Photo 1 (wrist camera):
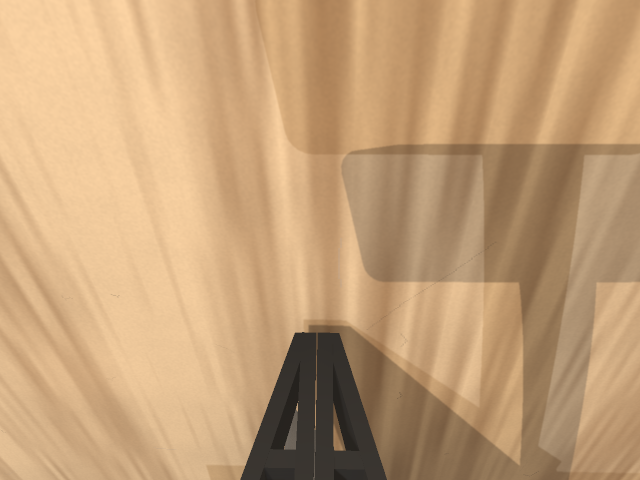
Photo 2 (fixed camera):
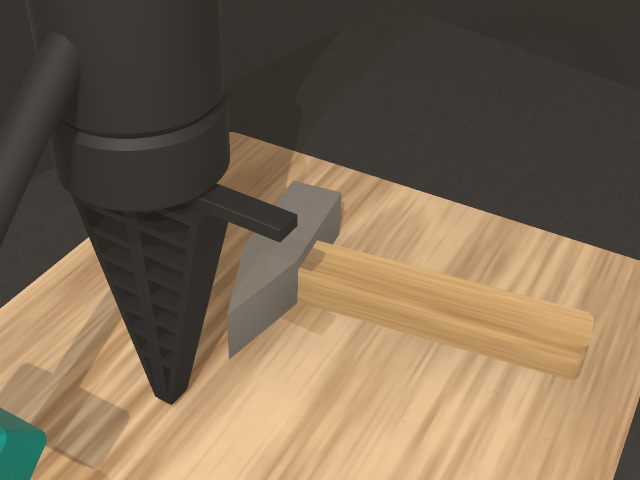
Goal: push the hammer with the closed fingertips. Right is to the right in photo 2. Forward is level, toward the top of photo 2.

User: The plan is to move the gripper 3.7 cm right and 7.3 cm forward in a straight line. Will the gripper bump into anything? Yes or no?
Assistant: Yes
